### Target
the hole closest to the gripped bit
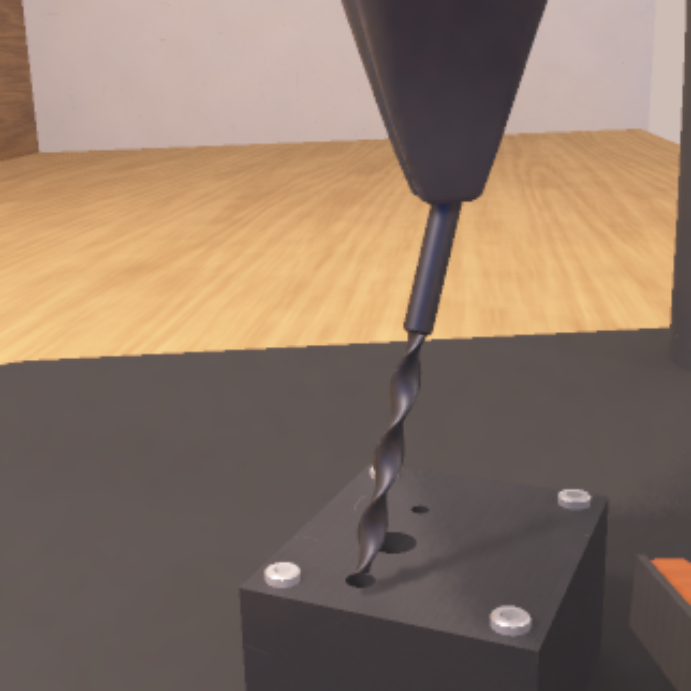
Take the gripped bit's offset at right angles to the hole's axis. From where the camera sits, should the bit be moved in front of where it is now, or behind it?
behind

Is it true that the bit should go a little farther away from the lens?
Yes

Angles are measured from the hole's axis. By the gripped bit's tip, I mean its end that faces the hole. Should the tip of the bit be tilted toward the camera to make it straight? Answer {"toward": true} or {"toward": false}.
{"toward": false}

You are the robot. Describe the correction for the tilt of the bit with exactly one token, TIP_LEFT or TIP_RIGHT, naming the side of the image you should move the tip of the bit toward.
TIP_RIGHT
